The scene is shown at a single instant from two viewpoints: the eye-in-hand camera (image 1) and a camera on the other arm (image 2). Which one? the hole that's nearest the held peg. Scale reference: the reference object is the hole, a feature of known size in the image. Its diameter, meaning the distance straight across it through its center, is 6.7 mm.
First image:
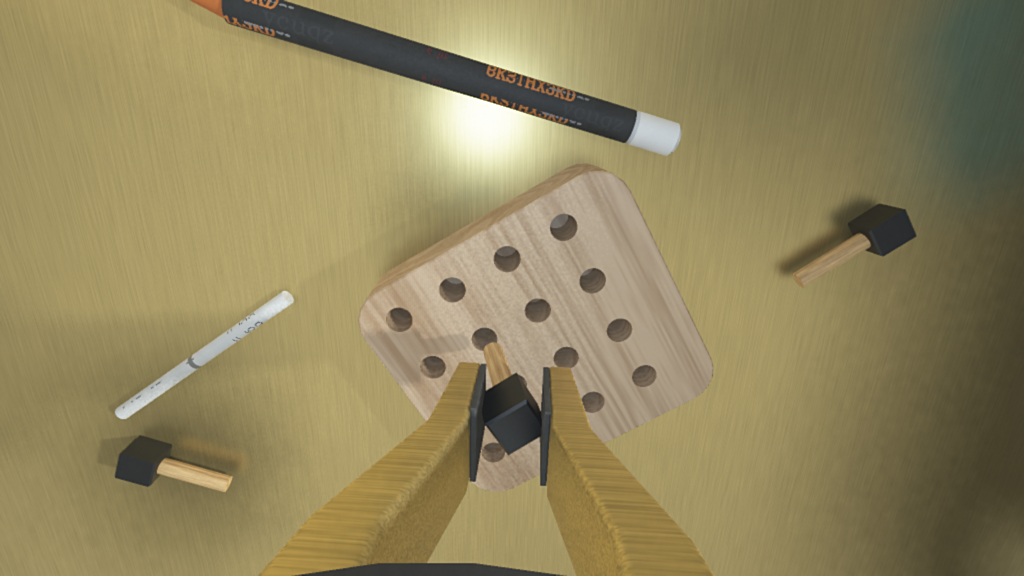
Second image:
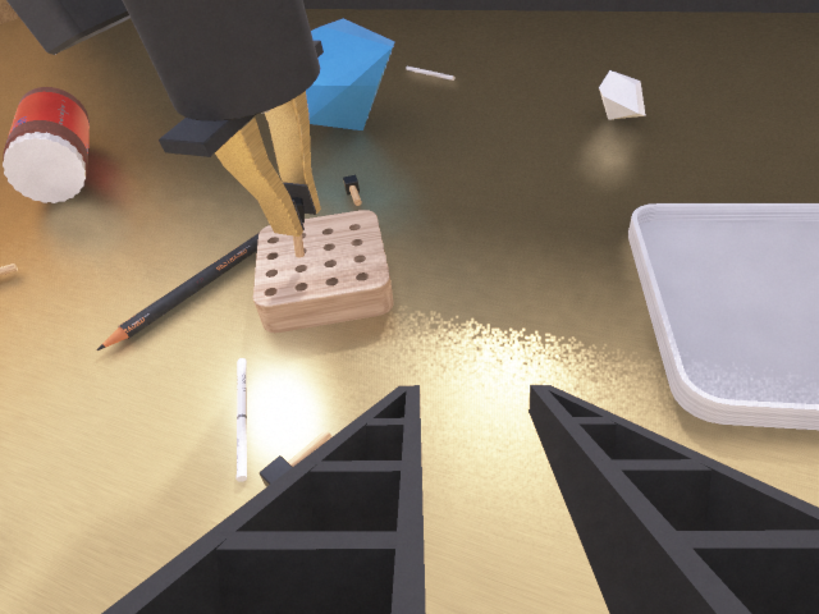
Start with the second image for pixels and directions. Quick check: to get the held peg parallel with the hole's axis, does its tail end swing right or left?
Left
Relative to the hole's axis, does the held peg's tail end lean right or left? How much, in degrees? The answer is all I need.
7 degrees right
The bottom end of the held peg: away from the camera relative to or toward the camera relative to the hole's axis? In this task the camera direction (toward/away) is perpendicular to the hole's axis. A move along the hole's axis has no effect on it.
Away
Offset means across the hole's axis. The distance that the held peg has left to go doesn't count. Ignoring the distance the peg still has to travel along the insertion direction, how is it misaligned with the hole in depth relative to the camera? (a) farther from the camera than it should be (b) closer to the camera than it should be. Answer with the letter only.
a
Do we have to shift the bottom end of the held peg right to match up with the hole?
No
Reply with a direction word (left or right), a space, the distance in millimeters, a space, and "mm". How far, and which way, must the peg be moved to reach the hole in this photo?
left 1 mm
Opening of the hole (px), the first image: (484, 339)
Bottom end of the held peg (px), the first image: (493, 351)
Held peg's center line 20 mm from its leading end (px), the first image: (507, 397)
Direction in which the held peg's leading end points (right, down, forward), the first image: [-0.18, -0.36, 0.91]
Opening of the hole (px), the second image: (301, 268)
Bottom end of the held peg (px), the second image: (299, 255)
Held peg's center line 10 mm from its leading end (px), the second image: (297, 238)
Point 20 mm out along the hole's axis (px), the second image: (292, 237)
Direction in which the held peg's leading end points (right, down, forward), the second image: [-0.01, 0.82, 0.58]
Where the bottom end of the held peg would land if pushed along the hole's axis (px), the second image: (302, 266)
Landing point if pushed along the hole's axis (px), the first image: (492, 338)
